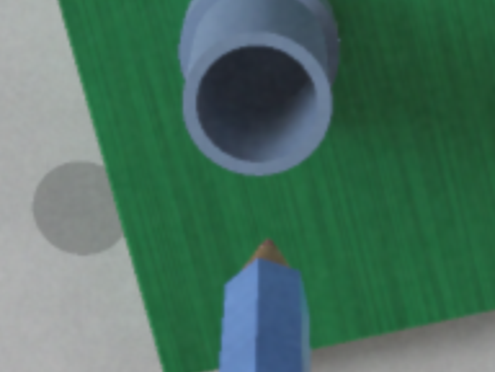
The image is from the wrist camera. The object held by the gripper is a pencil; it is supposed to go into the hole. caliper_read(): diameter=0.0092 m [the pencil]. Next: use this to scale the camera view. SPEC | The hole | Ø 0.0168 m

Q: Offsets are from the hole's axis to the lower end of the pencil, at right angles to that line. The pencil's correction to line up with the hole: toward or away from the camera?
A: Toward
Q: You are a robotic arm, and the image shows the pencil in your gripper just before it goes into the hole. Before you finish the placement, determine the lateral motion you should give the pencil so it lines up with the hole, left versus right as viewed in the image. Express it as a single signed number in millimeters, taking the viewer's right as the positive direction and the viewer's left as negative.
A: -2.0 mm
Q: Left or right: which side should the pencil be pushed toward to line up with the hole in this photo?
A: left
